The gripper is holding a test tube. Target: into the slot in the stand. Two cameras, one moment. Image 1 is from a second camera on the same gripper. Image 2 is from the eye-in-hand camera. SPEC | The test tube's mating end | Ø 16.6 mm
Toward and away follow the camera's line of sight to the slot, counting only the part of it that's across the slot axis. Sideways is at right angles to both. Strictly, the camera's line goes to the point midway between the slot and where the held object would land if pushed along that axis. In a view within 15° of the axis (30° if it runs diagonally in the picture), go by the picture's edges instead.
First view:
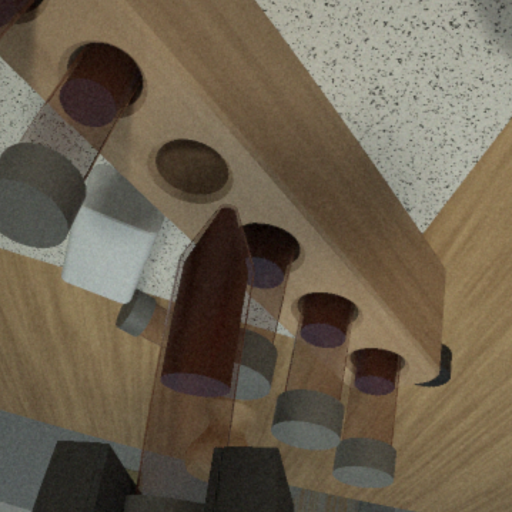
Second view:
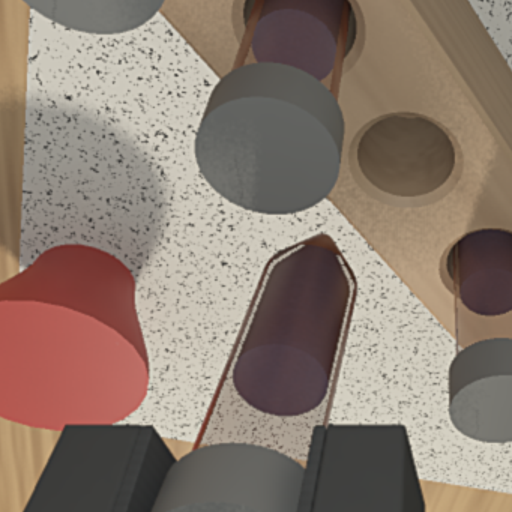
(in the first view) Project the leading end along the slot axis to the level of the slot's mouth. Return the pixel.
(246, 157)
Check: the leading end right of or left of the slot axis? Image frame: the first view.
right
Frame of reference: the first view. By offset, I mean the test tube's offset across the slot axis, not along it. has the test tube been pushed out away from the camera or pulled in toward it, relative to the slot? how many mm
pulled in toward the camera, 12.2 mm
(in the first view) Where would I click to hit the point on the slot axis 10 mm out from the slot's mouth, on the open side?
(178, 200)
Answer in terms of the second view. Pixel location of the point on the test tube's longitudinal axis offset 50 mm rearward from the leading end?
(269, 418)
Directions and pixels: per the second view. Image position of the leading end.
(323, 242)
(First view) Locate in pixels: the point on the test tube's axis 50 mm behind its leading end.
(188, 426)
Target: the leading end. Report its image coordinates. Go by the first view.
(228, 208)
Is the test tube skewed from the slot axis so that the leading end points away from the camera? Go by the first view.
no
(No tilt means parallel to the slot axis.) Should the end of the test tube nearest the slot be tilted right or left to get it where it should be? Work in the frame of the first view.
right
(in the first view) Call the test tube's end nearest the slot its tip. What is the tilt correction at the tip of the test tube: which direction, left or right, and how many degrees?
Right, 6.0°
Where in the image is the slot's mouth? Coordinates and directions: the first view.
(189, 172)
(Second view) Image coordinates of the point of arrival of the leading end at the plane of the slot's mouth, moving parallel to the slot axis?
(330, 189)
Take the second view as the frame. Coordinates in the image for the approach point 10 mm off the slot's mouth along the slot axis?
(405, 191)
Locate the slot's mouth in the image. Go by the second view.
(406, 162)
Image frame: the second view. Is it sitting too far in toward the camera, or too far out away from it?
Too far out away from it
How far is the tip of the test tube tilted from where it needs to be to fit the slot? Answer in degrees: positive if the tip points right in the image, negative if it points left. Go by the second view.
+4.1°
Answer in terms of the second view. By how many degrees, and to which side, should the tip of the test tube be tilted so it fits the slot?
4.1° to the left
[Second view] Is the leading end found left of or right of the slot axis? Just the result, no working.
left
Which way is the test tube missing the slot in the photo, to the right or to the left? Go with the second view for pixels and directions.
It's missing it to the left.
